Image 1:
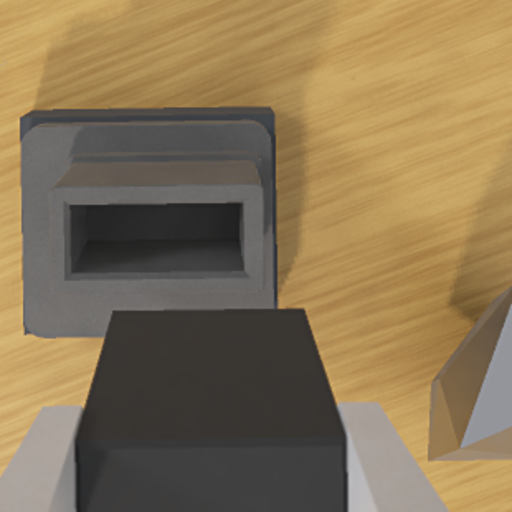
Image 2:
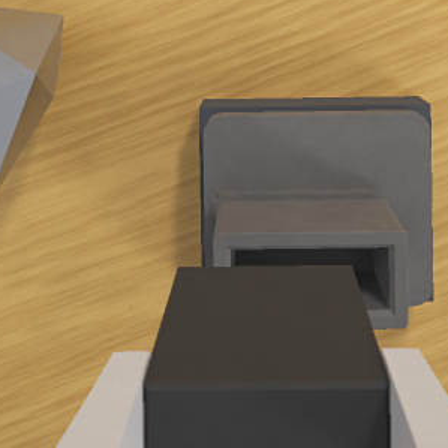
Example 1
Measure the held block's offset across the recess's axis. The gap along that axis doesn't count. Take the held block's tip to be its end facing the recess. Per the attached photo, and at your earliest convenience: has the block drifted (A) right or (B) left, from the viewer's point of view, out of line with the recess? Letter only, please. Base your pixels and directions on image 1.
A
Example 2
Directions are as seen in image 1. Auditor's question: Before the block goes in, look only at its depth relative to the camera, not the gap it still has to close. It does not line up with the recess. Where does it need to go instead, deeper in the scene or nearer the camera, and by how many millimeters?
Nearer the camera, 10.8 mm
